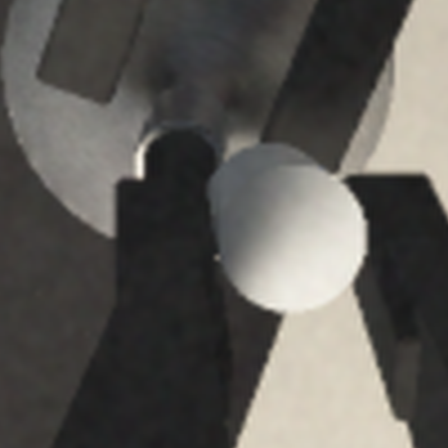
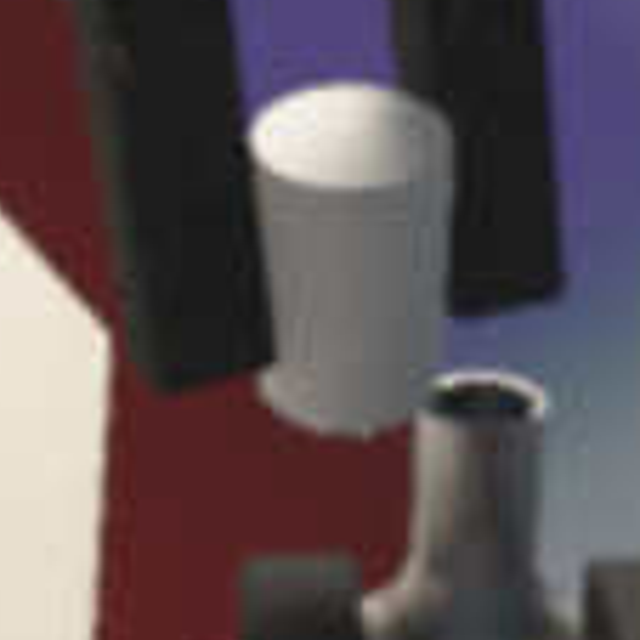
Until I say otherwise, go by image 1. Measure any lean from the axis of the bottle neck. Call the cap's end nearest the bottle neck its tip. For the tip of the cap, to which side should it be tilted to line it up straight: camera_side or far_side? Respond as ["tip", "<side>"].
["tip", "camera_side"]
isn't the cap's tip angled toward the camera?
no
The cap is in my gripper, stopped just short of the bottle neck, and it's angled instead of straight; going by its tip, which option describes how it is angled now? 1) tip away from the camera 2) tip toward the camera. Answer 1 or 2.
1
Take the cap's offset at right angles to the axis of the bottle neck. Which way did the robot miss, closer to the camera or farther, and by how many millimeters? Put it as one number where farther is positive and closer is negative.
+3.6 mm
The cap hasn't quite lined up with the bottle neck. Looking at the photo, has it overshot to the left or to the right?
It has overshot to the right.
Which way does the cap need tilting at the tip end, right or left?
Right
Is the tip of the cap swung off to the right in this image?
No.
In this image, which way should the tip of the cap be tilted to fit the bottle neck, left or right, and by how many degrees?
Right, 5 degrees
